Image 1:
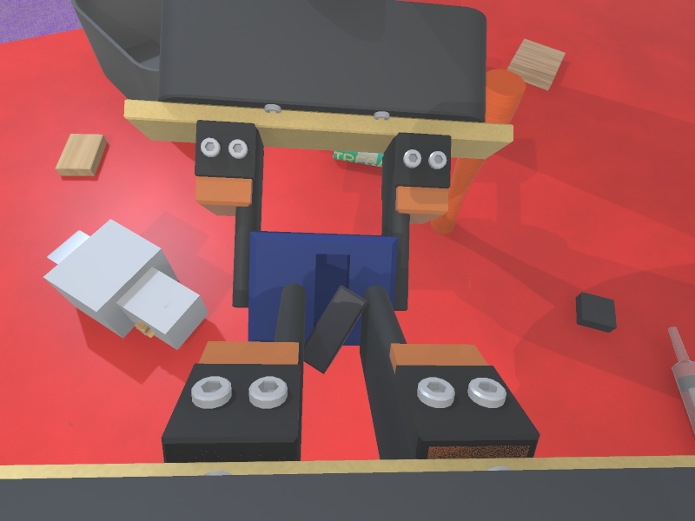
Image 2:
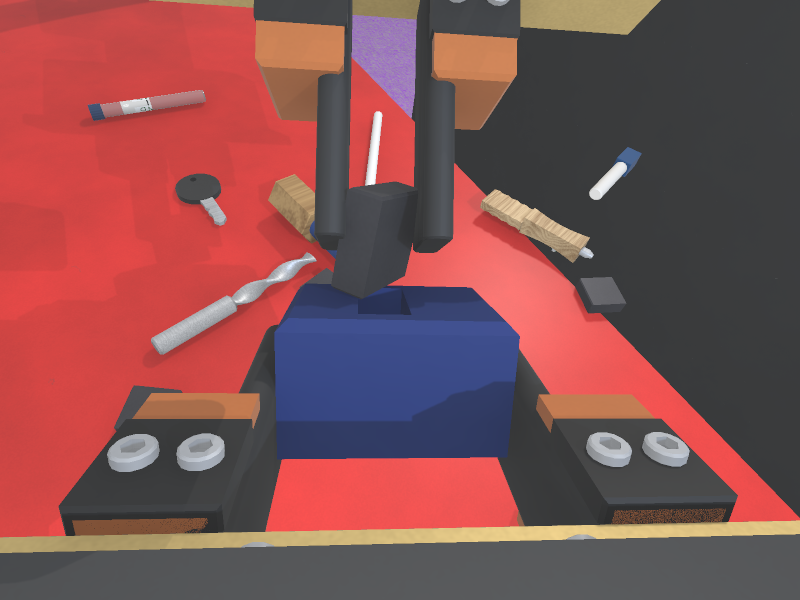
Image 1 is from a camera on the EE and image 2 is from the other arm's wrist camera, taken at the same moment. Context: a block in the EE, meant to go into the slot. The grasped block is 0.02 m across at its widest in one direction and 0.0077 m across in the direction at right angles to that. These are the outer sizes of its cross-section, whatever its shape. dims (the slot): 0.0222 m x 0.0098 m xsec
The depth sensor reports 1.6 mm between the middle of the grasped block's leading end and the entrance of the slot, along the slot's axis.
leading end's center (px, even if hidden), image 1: (339, 324)
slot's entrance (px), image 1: (331, 292)
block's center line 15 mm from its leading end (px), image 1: (334, 327)
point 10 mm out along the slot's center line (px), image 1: (333, 298)
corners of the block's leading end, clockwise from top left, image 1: (346, 290), (366, 302), (331, 359), (312, 346)
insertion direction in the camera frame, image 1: [-0.09, -0.08, 0.99]
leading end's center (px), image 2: (369, 282)
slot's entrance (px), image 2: (382, 299)
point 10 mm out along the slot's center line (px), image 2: (383, 251)
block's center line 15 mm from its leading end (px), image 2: (383, 217)
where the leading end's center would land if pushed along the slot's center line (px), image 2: (369, 289)
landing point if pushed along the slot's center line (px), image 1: (338, 323)

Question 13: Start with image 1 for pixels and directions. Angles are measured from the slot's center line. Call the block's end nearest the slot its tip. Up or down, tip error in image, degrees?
Down 11°

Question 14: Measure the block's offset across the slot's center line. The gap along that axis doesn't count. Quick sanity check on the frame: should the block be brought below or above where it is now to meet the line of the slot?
Above

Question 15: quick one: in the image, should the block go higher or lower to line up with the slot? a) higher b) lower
a

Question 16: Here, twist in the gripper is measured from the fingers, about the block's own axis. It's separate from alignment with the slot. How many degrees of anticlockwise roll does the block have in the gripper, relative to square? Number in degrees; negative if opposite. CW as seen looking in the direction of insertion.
-30

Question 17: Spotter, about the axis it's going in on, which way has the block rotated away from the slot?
Clockwise

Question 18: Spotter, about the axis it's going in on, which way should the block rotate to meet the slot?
Counterclockwise

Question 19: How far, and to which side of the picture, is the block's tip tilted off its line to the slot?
9° to the right

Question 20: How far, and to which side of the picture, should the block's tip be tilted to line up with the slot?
9° to the left

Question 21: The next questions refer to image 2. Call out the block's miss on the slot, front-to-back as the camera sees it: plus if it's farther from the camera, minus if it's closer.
+9 mm

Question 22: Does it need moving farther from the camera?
No.
